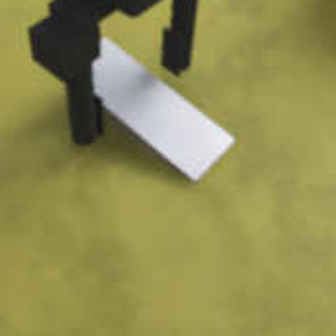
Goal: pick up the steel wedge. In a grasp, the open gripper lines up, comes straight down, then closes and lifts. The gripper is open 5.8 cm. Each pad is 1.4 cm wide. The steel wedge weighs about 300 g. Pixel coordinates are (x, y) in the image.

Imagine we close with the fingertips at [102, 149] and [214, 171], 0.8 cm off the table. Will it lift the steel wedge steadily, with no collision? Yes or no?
No
